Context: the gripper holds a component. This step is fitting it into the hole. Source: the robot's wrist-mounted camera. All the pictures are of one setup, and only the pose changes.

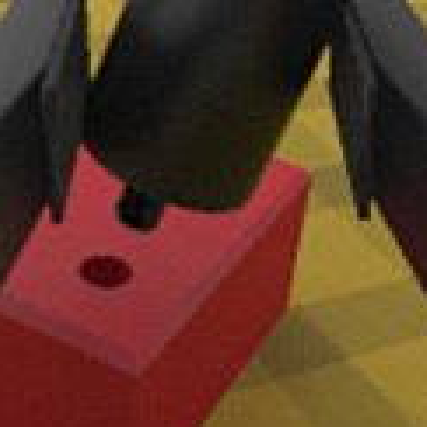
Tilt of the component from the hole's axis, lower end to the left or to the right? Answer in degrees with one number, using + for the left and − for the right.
15.6
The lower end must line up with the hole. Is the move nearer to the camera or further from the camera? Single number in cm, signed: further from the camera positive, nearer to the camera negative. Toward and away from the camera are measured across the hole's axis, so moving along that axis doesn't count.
0.08
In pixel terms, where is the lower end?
(135, 218)
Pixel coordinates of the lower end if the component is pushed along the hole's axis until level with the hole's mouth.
(127, 277)

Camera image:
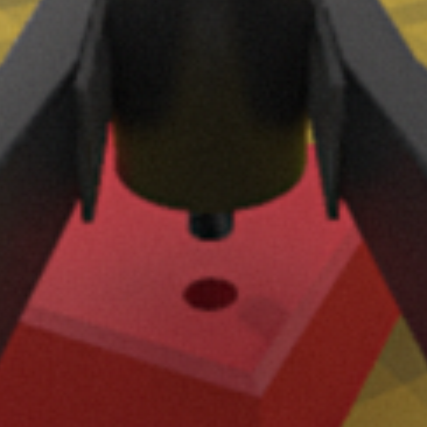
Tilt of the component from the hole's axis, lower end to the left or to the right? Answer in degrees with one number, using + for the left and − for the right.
1.2
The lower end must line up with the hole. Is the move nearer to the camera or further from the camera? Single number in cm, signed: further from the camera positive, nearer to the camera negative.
-0.46
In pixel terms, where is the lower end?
(210, 229)
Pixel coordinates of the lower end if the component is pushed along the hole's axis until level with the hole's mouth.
(212, 271)

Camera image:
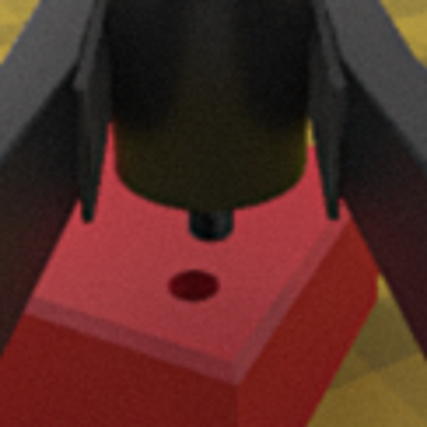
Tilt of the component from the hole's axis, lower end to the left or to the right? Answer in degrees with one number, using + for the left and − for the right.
0.0
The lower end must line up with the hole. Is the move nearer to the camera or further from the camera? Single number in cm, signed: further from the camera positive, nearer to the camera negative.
0.25
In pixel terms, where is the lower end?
(210, 230)
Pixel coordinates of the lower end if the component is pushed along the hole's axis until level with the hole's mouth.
(211, 297)

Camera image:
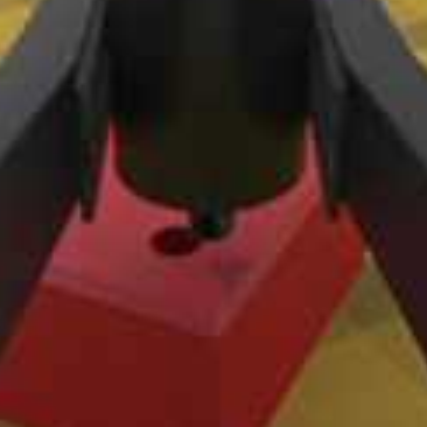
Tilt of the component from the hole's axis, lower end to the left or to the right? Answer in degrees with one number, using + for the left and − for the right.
0.0
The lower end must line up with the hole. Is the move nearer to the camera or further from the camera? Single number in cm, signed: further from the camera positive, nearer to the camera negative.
0.19
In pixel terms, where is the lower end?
(210, 229)
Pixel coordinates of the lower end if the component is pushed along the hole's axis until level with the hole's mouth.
(210, 249)

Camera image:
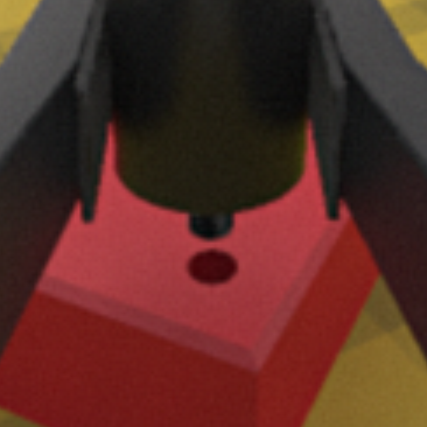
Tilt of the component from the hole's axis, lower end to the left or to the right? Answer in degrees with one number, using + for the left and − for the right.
0.0
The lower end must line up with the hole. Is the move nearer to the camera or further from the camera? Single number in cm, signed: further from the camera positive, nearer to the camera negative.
0.31
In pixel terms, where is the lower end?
(210, 227)
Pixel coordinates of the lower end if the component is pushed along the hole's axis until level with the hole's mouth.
(211, 283)

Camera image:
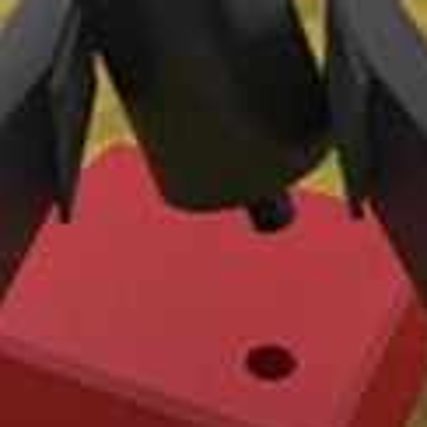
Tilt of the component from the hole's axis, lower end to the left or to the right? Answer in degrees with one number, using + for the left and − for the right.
-19.9
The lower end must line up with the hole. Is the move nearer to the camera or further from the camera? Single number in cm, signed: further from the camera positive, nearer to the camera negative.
0.01
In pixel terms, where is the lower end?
(274, 220)
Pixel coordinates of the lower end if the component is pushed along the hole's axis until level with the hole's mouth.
(272, 362)
